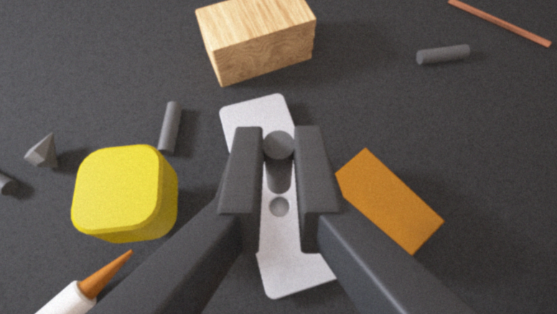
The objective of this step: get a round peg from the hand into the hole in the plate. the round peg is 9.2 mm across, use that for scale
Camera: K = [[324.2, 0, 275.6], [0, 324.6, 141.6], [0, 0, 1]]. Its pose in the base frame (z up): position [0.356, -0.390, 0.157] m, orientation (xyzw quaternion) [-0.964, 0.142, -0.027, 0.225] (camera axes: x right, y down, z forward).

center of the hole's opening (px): x=279, y=205
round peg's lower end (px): x=279, y=182
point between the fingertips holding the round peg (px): x=278, y=144
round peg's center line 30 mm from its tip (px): x=278, y=148
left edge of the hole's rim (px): x=269, y=205
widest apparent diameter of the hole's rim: 20 px
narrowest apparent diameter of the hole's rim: 19 px
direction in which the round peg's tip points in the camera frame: [0.01, 0.44, 0.90]
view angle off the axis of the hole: 15°
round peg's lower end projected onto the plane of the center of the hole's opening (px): x=279, y=216
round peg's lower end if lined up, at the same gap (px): x=279, y=168
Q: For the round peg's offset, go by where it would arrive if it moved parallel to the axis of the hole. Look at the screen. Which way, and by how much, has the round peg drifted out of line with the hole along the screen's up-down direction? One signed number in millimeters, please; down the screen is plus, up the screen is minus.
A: +5.6 mm
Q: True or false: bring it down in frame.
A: False
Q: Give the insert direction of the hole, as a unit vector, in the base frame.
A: [0.00, 0.00, -1.00]
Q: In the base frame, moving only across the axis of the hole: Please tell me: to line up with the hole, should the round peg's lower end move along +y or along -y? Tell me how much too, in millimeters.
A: +y, 5.2 mm
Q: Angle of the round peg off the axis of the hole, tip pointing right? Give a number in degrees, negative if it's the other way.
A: 0
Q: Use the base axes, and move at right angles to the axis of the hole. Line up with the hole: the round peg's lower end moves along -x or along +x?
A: +x
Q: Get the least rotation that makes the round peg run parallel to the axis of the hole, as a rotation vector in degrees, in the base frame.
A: [0, 0, 0]
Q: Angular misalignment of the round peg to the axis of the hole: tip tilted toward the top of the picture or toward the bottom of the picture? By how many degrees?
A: 0°
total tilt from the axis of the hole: 0°
